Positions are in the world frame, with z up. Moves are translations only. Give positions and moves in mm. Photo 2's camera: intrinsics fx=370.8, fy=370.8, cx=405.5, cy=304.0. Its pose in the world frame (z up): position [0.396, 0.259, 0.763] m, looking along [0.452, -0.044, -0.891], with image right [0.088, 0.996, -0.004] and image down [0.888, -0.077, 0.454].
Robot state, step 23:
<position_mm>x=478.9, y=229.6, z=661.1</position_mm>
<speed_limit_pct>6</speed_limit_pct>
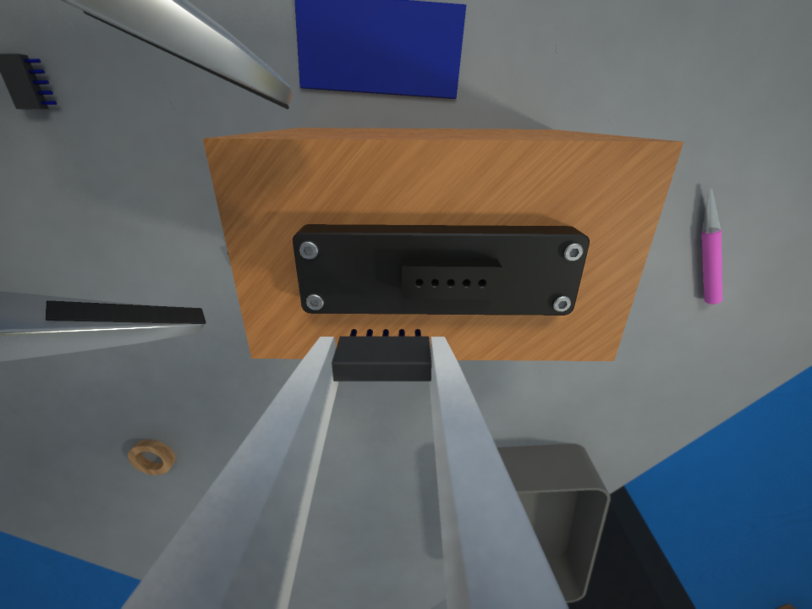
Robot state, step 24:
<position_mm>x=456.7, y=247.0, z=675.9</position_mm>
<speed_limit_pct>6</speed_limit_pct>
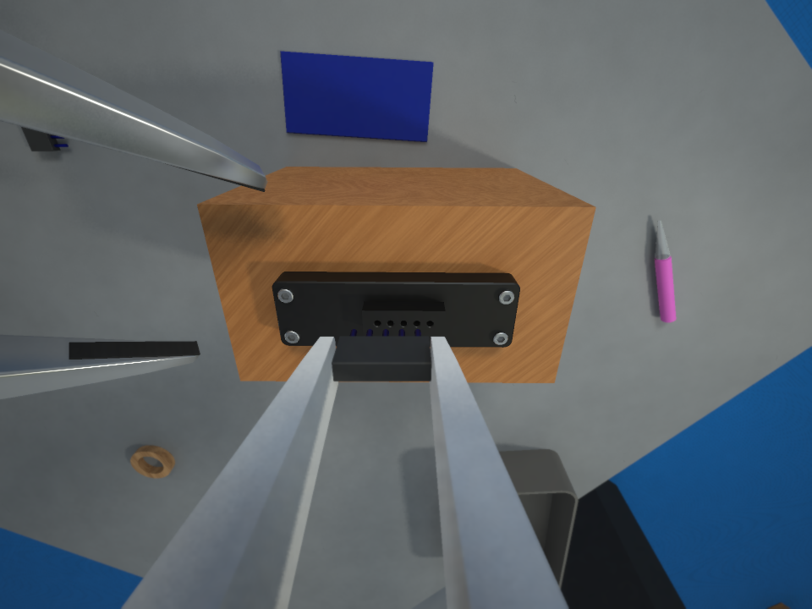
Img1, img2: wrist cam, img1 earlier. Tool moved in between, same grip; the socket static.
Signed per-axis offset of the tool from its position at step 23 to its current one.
x=-22.2, y=17.4, z=14.8
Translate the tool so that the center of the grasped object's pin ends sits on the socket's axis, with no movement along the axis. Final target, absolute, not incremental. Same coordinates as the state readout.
x=467.4, y=251.5, z=675.9
